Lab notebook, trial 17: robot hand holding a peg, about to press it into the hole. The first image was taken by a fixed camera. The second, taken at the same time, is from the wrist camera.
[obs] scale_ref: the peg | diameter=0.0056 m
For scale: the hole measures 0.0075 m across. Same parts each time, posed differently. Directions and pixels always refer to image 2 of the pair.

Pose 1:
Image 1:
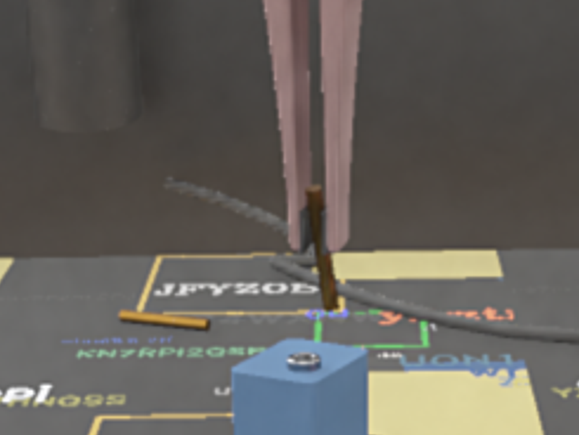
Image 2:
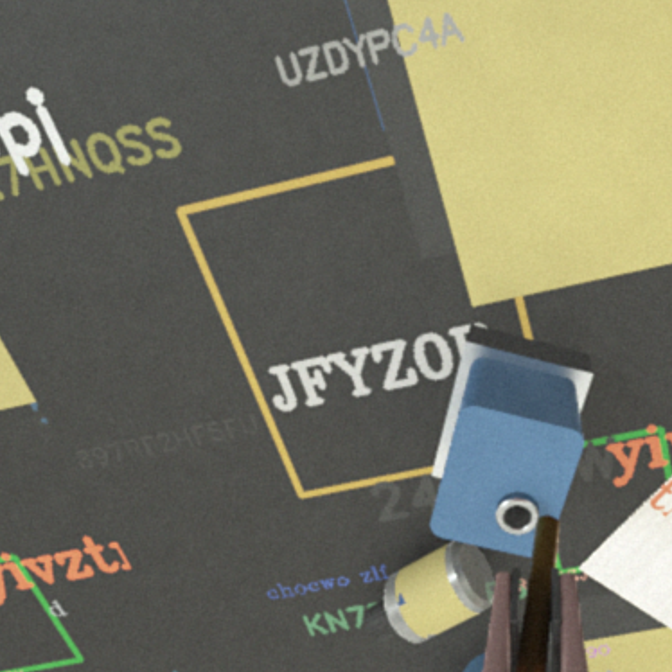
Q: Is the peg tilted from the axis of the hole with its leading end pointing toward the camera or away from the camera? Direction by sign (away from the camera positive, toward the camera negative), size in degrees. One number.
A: -7

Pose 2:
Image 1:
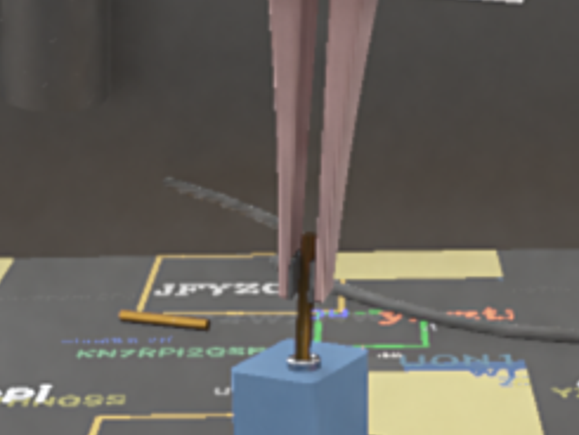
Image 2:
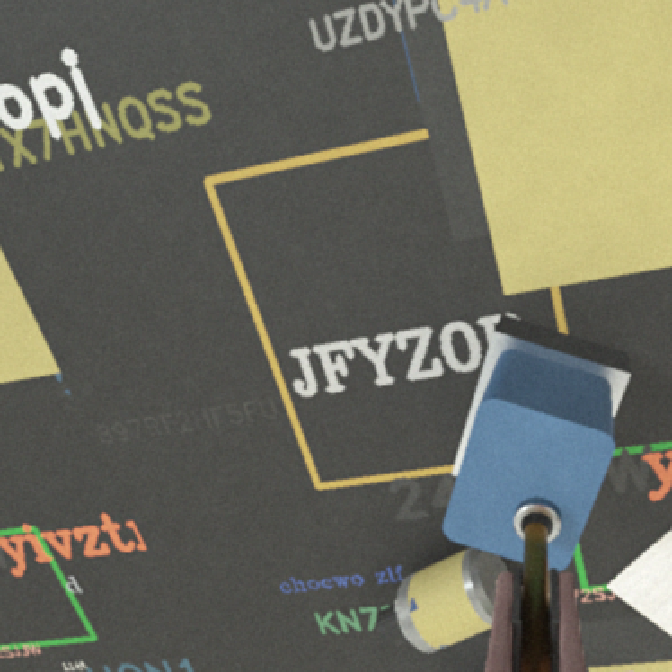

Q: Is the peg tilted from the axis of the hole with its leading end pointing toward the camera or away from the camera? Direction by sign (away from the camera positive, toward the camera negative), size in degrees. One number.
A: 0

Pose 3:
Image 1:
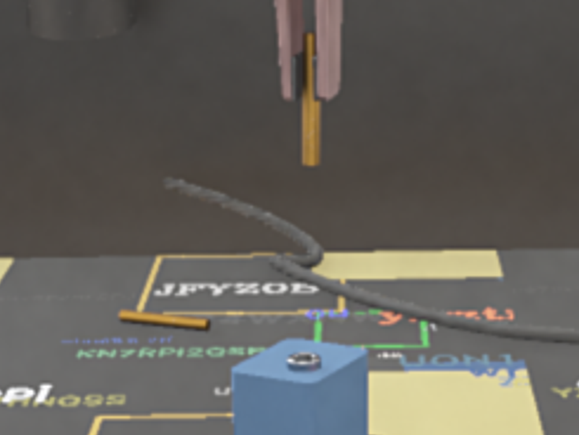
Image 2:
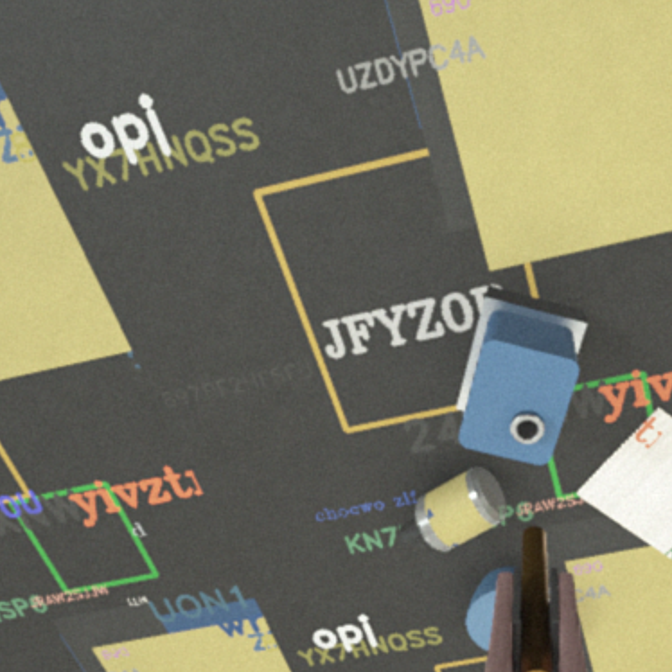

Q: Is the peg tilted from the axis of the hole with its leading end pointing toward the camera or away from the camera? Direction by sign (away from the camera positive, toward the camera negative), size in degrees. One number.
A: 2

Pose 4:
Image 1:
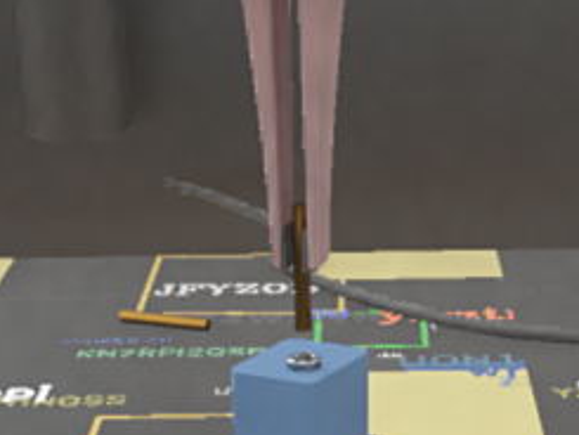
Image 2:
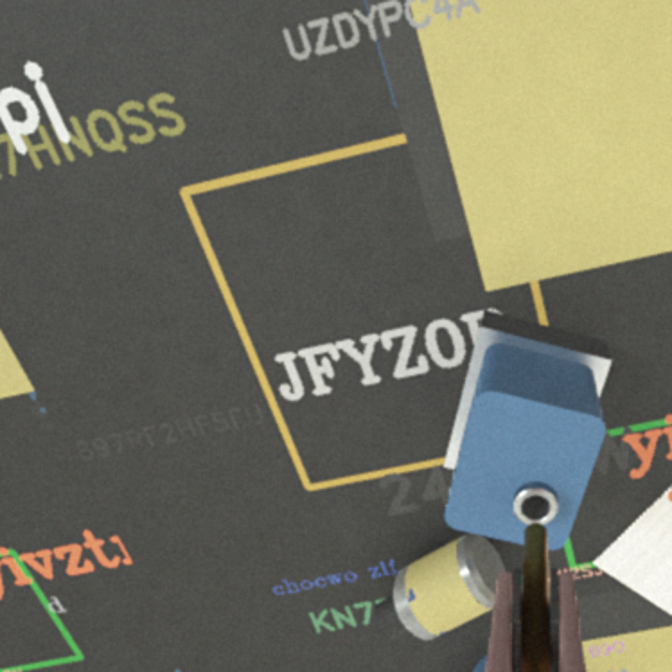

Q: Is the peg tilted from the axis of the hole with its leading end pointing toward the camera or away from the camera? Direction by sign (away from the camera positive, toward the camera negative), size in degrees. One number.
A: 0
